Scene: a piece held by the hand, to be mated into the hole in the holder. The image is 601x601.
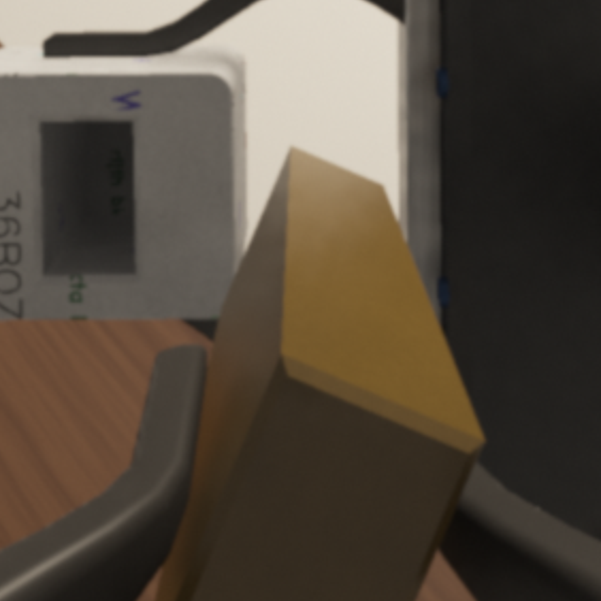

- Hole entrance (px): [86, 199]
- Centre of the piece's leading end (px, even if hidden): [302, 243]
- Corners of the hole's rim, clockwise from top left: [38, 122], [132, 121], [135, 277], [41, 277]
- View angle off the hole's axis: 17°
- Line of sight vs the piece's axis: 13°
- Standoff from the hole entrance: 28.0 mm
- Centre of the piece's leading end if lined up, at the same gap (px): [48, 248]
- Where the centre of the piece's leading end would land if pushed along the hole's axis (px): [302, 195]
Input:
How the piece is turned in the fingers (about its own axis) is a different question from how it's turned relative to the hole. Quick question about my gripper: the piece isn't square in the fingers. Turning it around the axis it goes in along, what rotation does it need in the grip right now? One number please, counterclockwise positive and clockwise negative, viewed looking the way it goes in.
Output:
24°
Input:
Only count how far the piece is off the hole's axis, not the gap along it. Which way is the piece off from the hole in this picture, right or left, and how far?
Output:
Right, 34.0 mm
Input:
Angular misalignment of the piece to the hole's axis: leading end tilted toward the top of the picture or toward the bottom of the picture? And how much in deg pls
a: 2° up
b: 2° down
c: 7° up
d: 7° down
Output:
b
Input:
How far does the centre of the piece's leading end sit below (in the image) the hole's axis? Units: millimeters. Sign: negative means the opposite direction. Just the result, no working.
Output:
-0.8
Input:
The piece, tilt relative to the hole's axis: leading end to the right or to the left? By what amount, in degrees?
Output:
0°
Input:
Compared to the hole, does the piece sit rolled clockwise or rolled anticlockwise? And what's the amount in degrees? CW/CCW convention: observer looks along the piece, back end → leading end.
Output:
24° clockwise
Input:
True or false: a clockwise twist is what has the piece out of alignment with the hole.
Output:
True
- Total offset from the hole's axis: 34.1 mm
